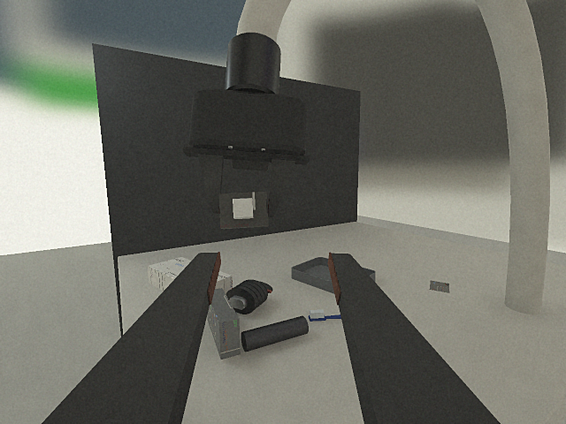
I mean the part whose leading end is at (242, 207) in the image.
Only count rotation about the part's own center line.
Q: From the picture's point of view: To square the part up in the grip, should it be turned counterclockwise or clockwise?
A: Clockwise
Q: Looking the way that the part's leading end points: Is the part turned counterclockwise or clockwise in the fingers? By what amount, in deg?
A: Clockwise, 7°
